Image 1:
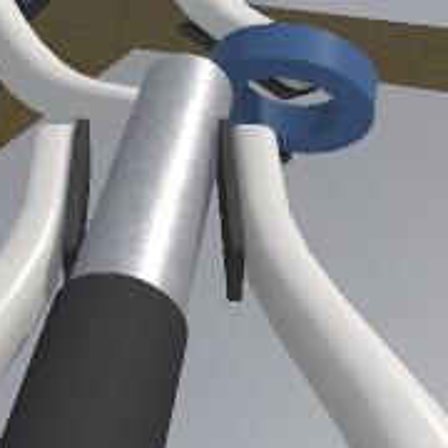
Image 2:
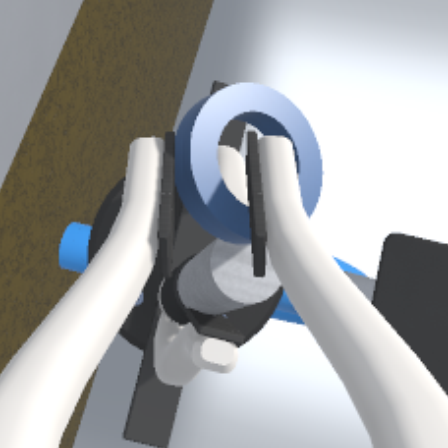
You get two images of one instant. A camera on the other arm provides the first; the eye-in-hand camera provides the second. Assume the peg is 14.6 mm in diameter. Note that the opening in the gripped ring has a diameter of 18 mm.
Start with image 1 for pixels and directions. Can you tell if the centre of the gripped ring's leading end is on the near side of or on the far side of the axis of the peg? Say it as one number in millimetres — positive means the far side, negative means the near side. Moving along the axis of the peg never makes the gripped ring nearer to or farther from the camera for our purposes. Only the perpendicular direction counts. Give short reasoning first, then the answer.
Image 1: leading end at [286, 109], peg at [187, 92]
Image 2: leading end at [238, 166], peg at [248, 263]
Let g be the gap along the axis, d the offset away from image 1's camera, and s the offset to the right in image 1
s ≈ 16.3 mm
In image 1 it looks 2.0 mm out along the axis: 0.59 g - 0.8 d + 0.07 s = 2.0
In image 2 it looks -16.3 mm across the axis (down is positive): -0.56 d - 0.83 s = -16.3
Solving: g = 8.2 mm, d = 4.9 mm
Final answer: 4.9
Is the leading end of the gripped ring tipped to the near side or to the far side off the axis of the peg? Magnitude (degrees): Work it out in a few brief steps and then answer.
Leading end at [286, 109]
10 mm back along its center line: [294, 61]
If it were straight, that would be at [290, 76]
The difference has a component of 17.1 px to the near side
At about 4.75 px/mm, that's 17.1 / 4.75 = 3.6 mm
Its back end leans asin(3.6 / 10) = 21° that way, so its leading end points to the far side
Final answer: Far side, 21 deg
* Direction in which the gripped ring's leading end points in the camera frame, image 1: [-0.23, 0.79, -0.58]
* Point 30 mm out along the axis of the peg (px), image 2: [291, 240]
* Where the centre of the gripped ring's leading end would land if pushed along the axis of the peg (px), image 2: [230, 175]
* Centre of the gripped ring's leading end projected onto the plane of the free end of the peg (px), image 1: [282, 137]
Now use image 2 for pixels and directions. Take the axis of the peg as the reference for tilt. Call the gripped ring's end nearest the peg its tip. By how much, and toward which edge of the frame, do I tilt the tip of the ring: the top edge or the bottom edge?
2° toward the bottom edge
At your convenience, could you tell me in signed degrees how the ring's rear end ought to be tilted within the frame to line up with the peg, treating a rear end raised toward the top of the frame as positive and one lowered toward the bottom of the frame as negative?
+2°
